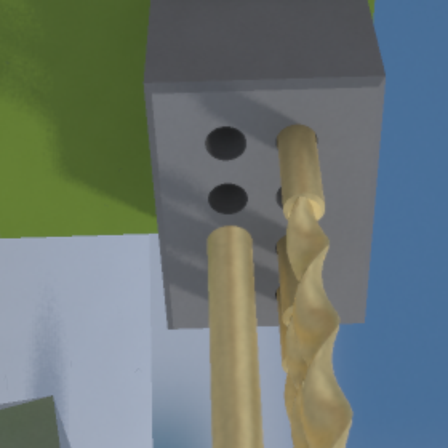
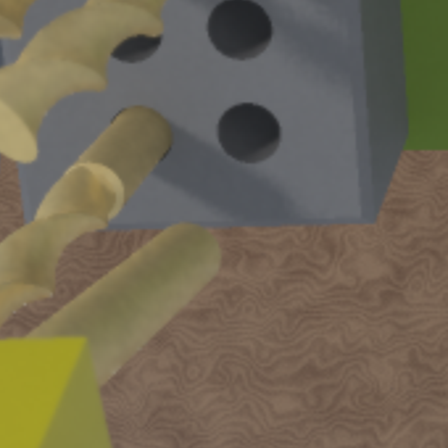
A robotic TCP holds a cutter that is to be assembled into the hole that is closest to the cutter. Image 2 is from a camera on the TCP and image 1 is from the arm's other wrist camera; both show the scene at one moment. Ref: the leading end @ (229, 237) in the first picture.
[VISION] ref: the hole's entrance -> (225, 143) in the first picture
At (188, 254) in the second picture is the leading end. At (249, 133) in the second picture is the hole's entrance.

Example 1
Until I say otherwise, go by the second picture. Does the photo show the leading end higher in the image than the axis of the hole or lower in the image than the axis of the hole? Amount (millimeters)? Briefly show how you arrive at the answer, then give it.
Leading end at (188, 254), hole at (249, 133)
Gap along the axis ≈ 22.7 mm
Pushed straight in, it lands at (249, 159)
Its miss has a component of 25.9 px toward the bottom of the picture
Scale that way ≈ 10.39 px/mm
Offset = 25.9 / 10.39 = 2.5 mm
So: Lower, 2.5 mm

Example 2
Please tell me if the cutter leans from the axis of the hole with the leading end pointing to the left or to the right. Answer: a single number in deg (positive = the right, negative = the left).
1

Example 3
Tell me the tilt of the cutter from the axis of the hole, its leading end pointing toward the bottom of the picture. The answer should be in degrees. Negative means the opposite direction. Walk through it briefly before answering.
Leading end at (188, 254)
20 mm back along its center line: (108, 323)
If it were straight, that would be at (115, 369)
The difference has a component of 44.5 px toward the top of the picture
At about 13.71 px/mm, that's 44.5 / 13.71 = 3.2 mm
Its back end leans asin(3.2 / 20) = 9° that way, so its leading end points toward the bottom of the picture
So: 9

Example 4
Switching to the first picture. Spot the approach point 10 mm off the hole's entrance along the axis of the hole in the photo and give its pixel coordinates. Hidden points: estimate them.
(226, 188)

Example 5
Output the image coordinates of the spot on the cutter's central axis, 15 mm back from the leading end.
(233, 340)

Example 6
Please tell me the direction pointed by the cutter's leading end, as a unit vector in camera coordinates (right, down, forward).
[-0.04, -0.78, 0.63]

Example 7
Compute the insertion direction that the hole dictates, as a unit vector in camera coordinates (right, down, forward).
[-0.03, -0.67, 0.74]

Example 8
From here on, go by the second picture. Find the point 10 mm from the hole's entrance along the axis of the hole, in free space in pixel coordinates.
(224, 170)

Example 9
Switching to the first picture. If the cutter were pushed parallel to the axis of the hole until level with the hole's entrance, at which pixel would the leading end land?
(226, 128)
